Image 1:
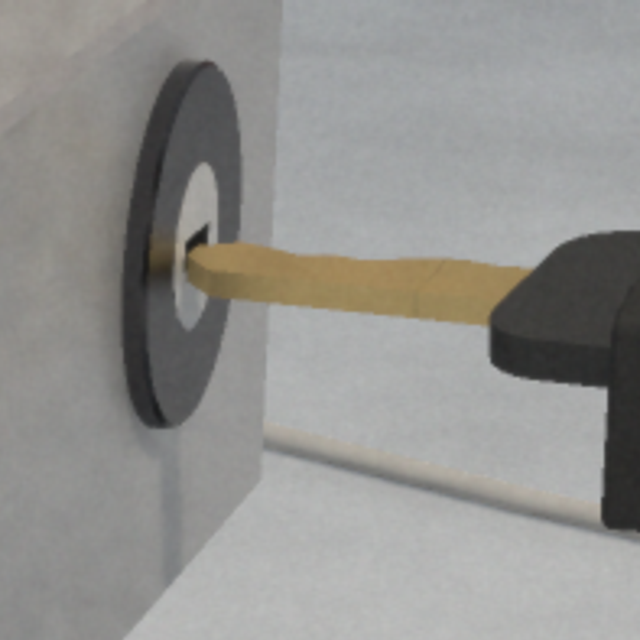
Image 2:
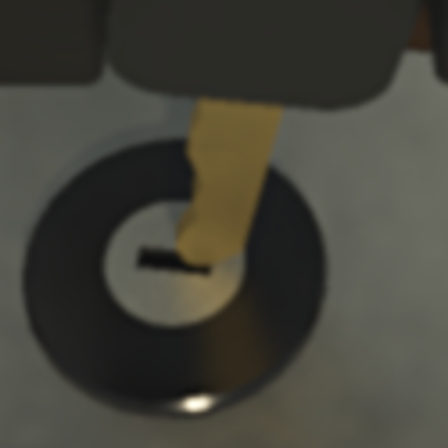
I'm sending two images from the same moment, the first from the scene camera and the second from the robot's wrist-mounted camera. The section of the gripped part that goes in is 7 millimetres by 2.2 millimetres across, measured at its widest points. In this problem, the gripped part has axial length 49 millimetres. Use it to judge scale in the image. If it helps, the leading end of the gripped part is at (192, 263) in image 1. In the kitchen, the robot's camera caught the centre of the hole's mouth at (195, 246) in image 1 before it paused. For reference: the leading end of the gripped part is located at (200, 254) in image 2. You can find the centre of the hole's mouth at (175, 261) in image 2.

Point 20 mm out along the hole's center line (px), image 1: (451, 265)
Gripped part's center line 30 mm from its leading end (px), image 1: (565, 301)
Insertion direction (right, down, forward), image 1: [-0.91, -0.14, 0.40]
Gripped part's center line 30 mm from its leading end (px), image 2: (248, 63)
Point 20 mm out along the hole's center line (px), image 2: (163, 133)
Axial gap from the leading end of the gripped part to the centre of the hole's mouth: 0.4 mm
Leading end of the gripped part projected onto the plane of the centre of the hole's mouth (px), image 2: (200, 256)
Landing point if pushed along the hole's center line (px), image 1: (187, 263)
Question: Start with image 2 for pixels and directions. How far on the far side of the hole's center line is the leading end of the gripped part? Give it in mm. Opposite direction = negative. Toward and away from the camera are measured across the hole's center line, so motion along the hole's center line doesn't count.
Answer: 0.2
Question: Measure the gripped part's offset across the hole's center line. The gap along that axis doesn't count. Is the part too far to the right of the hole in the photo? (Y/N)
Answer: Y
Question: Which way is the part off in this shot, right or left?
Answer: It's off to the right.
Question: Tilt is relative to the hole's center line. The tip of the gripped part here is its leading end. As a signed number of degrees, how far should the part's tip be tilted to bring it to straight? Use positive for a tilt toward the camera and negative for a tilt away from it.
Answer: +3.3°
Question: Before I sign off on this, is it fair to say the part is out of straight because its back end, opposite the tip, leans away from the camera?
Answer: No
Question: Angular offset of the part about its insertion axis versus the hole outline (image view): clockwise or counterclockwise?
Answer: counterclockwise
